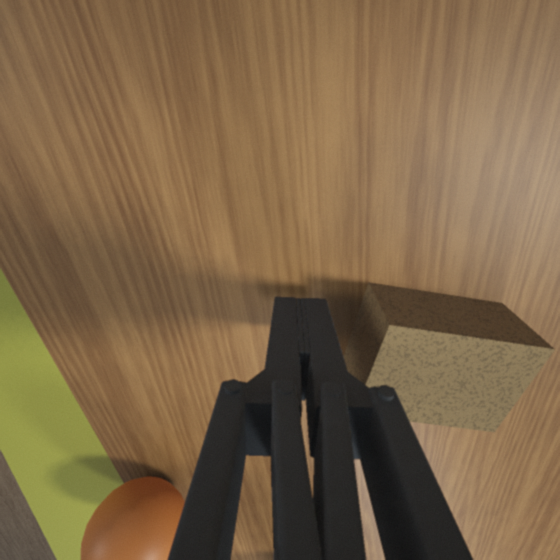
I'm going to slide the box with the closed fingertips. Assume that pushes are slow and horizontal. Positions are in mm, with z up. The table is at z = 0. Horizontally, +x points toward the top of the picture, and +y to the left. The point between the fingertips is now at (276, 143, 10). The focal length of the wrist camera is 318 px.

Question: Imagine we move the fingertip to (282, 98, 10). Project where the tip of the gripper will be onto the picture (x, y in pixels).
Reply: (399, 310)

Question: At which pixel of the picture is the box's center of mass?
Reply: (430, 356)

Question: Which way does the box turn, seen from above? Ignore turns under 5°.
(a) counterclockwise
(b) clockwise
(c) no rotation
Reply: b

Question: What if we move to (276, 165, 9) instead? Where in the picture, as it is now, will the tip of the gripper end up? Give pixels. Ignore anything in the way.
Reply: (251, 317)

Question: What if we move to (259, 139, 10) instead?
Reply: (305, 348)

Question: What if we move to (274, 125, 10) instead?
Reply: (338, 322)
